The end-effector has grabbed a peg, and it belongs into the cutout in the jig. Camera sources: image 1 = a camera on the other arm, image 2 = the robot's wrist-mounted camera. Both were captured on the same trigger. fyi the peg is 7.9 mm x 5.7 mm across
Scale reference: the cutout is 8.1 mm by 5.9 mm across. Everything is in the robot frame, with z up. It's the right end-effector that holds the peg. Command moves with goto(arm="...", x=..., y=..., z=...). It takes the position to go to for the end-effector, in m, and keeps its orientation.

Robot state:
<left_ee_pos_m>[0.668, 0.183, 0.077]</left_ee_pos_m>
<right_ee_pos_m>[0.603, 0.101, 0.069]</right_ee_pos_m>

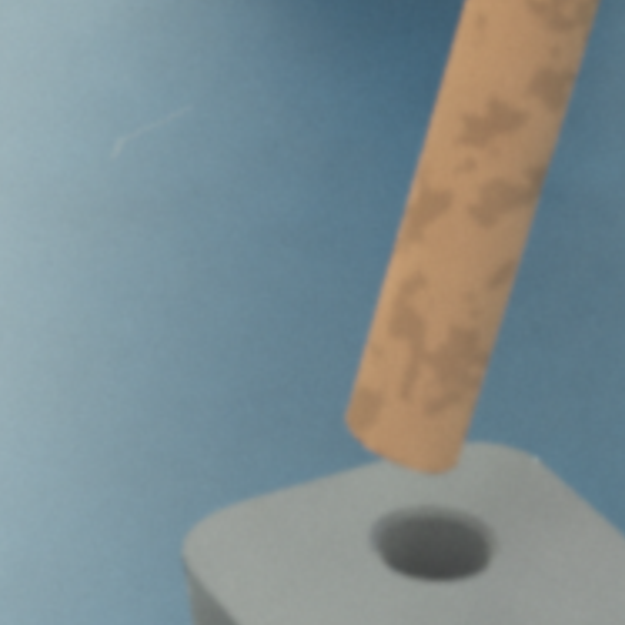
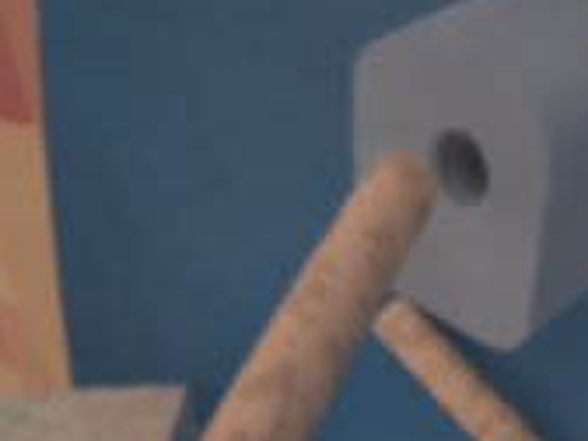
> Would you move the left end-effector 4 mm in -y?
goto(arm="left", x=0.668, y=0.179, z=0.077)
